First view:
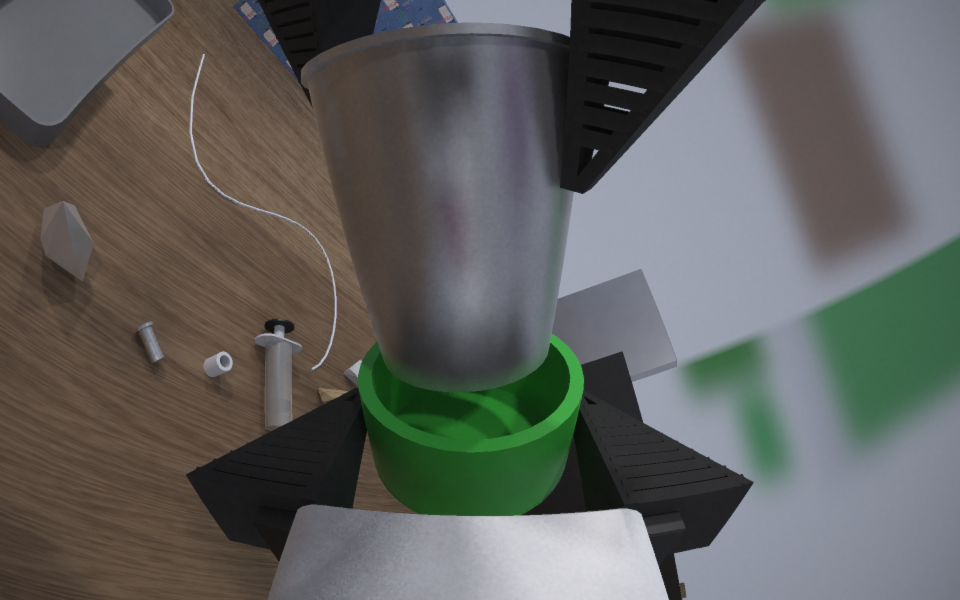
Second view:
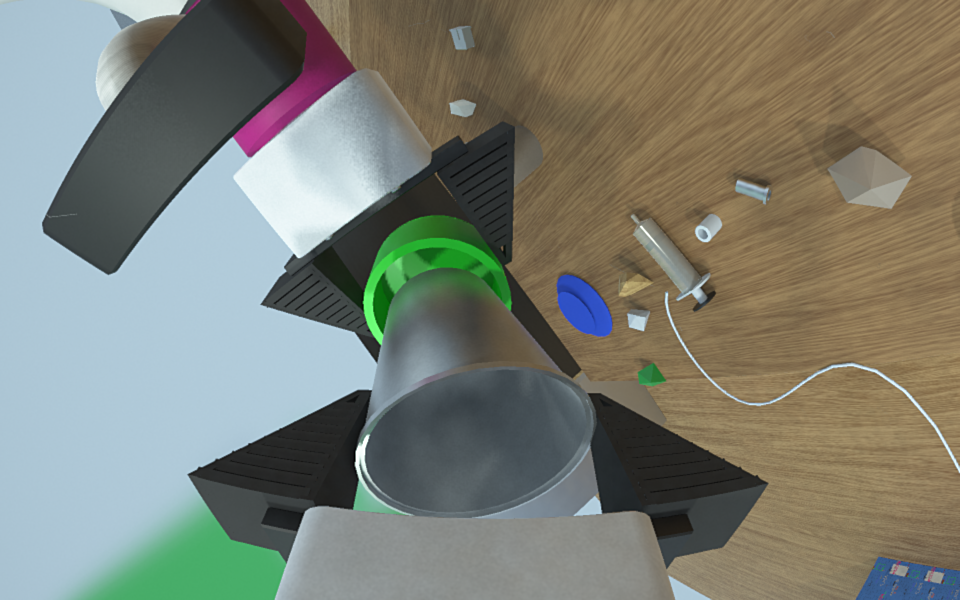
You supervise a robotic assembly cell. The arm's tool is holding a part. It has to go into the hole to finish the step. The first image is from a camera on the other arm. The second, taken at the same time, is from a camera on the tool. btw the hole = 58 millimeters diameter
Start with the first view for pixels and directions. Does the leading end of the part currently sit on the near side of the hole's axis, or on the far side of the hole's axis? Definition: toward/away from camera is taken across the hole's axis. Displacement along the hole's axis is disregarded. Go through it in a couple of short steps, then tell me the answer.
The first view: tip at (465, 345), hole at (471, 367)
The second view: tip at (443, 317), hole at (437, 308)
Let g be the gap along the axis, d the offset away from the first view's camera, and s the offset to the right in the first view
s ≈ -1.6 mm
In the first view it looks 6.1 mm out along the axis: 0.8 g + 0.6 d = 6.1
In the second view it looks 2.5 mm across the axis (right is positive): 0.57 d - 0.82 s = 2.5
Solving: g = 6.1 mm, d = 2.1 mm
Final answer: Far side
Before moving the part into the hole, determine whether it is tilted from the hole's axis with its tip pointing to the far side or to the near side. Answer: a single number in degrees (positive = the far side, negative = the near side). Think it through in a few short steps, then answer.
Tip at (465, 345)
50 mm back along its center line: (453, 167)
If it were straight, that would be at (467, 169)
The difference has a component of 3.4 px to the far side
At about 0.63 px/mm, that's 3.4 / 0.63 = 5.4 mm
Its tail end leans asin(5.4 / 50) = 6° that way, so its tip points to the near side
Final answer: -6
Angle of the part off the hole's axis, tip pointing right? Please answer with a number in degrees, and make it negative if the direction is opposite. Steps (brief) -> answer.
Tip at (465, 345)
50 mm back along its center line: (453, 167)
If it were straight, that would be at (467, 169)
The difference has a component of 14.7 px left
At about 4.07 px/mm, that's 14.7 / 4.07 = 3.6 mm
Its tail end leans asin(3.6 / 50) = 4° that way, so its tip points right
Final answer: 4
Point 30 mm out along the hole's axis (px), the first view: (472, 272)
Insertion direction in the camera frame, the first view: [-0.02, 0.89, 0.46]
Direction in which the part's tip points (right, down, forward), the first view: [0.05, 0.93, 0.36]
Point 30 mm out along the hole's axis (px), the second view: (437, 347)
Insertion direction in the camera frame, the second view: [-0.09, -0.47, 0.88]
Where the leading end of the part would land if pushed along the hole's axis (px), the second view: (443, 310)
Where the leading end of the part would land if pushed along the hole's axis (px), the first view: (465, 362)
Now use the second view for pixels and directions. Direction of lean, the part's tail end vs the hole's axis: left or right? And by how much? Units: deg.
Right, 7°
